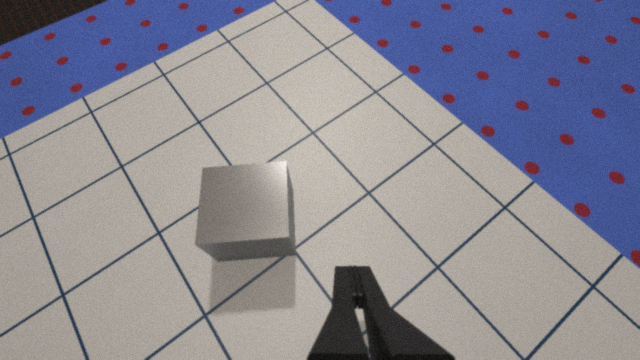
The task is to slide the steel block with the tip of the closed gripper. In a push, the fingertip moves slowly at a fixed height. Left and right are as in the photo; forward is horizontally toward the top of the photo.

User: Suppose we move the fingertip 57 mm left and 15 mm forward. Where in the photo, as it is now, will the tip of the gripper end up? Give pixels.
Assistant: (227, 237)

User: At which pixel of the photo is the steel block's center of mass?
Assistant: (251, 213)

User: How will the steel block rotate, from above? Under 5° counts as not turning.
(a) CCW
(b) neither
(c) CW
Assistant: c
